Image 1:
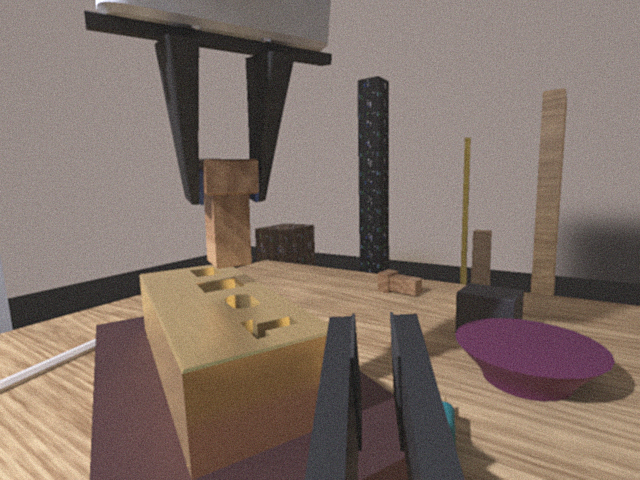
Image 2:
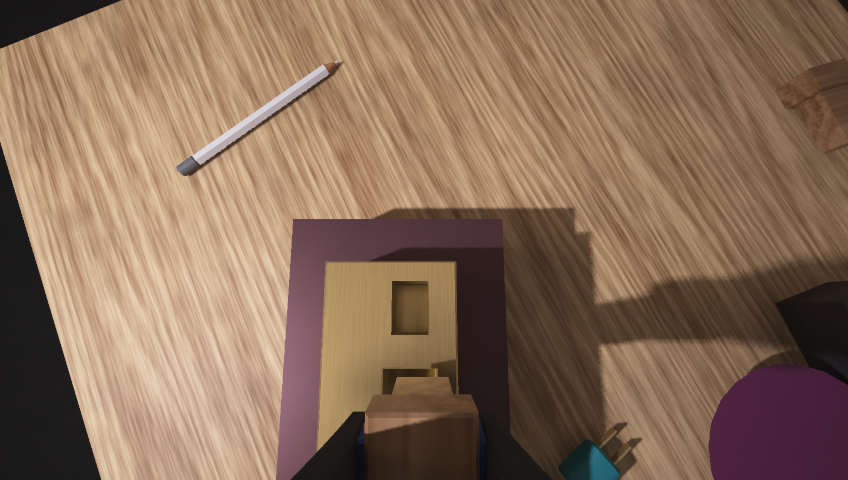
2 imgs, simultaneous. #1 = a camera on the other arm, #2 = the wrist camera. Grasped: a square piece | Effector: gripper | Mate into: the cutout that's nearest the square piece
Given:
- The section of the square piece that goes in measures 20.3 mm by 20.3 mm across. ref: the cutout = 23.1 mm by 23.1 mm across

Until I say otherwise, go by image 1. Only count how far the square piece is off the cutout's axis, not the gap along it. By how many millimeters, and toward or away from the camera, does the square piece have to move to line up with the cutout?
2 mm toward the camera.
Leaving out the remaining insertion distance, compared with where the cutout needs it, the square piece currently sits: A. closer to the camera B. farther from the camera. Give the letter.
B
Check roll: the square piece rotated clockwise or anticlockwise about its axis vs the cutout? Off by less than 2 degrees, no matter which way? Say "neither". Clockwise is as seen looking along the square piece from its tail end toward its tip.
neither
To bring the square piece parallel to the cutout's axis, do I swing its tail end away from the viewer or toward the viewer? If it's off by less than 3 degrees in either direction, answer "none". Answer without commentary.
away
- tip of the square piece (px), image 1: x=229, y=262
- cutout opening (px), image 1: x=221, y=284
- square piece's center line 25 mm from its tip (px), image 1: x=227, y=220
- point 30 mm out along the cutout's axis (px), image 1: x=217, y=233
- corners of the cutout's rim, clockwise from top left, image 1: x=196, y=283, x=234, y=277, x=246, y=285, x=205, y=292
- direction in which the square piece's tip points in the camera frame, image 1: [-0.01, 0.98, 0.21]
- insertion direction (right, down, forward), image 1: [0.03, 0.99, 0.15]
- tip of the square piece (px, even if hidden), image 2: x=422, y=402
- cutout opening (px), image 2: x=409, y=397
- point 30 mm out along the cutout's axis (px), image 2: x=405, y=415
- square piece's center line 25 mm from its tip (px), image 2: x=422, y=424
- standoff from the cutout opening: 12 mm
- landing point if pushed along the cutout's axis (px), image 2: x=422, y=396
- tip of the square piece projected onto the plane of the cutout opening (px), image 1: x=230, y=282
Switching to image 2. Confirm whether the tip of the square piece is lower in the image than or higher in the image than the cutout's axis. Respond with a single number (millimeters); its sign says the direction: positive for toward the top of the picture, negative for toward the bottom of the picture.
0
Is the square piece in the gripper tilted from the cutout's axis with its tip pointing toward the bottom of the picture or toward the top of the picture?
up
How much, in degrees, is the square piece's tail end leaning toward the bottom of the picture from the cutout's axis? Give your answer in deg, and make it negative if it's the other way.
4
